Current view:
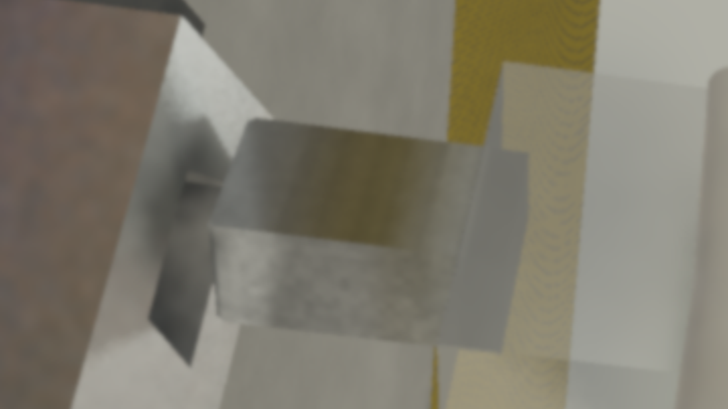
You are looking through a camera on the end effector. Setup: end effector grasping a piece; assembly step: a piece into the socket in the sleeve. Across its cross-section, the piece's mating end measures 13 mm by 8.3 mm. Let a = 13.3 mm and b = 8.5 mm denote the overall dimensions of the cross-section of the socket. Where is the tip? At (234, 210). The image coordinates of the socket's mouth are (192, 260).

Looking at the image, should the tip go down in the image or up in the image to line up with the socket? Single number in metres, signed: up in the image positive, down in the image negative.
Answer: -0.0038
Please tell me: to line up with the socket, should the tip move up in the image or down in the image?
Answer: Down
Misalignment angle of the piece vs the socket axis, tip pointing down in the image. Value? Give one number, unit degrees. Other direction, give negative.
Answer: 1
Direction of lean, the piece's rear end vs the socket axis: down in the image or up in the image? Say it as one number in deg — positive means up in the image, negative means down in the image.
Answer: 1
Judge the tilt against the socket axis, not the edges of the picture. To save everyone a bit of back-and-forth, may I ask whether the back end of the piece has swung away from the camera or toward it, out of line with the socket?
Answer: Away
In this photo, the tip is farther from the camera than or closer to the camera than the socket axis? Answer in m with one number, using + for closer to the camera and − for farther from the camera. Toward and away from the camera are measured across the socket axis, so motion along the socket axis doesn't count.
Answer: -0.0010
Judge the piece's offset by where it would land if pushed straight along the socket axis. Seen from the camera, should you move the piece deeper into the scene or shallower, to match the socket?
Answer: Shallower
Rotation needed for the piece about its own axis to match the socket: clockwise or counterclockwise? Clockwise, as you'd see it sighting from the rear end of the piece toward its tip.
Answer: Counterclockwise
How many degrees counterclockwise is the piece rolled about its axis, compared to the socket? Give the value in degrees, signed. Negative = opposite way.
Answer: -26
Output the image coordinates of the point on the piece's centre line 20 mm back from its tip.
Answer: (526, 246)
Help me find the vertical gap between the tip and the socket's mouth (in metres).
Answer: 0.0019
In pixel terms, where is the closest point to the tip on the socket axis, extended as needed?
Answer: (219, 264)
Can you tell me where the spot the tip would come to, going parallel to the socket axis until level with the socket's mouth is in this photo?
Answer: (207, 206)
